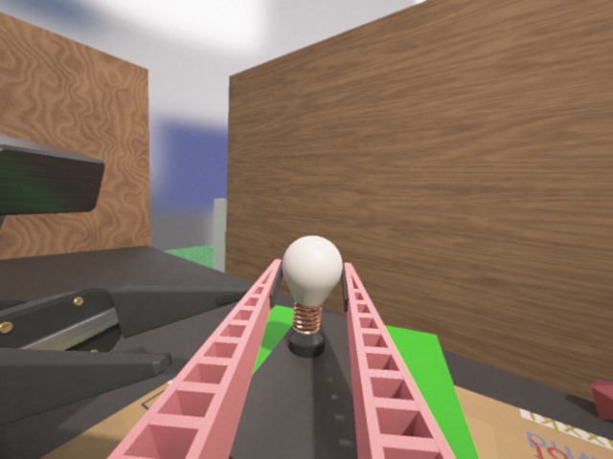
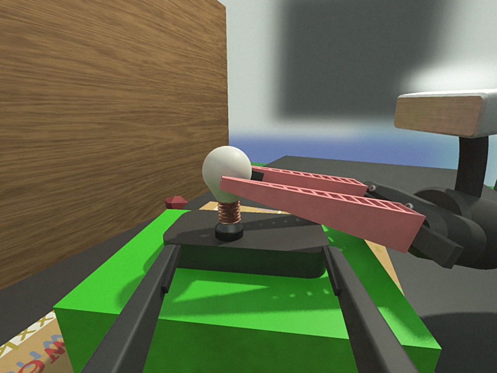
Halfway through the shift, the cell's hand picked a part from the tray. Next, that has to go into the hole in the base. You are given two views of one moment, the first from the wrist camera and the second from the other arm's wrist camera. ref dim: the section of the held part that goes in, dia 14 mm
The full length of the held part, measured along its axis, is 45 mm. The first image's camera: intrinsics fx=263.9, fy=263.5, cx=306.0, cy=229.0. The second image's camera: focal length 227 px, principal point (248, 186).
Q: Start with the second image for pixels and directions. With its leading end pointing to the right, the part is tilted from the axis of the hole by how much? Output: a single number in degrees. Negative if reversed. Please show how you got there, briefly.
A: Leading end at (229, 220)
30 mm back along its center line: (227, 172)
If it were straight, that would be at (228, 173)
The difference has a component of 1.1 px to the left
At about 1.73 px/mm, that's 1.1 / 1.73 = 0.6 mm
Its top leans asin(0.6 / 30) = 1° that way, so its leading end points to the right
Answer: 1

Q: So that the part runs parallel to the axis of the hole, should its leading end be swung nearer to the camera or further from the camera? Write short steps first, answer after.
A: If it were straight, the part would be seen about 64° from end-on
It's seen about 67° from end-on
Its top leans 67 - 64 = 3° further from the camera, so its leading end points nearer to the camera
Answer: further
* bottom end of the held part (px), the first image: (305, 327)
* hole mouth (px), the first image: (307, 337)
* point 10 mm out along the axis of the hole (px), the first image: (308, 317)
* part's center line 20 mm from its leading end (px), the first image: (309, 288)
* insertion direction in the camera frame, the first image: [-0.05, 0.99, 0.12]
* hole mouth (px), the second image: (229, 226)
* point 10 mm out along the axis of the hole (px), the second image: (228, 212)
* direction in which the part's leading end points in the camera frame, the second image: [0.02, 0.97, 0.26]
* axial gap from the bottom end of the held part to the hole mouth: 4.9 mm
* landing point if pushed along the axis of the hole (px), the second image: (229, 227)
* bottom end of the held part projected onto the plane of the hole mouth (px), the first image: (305, 337)
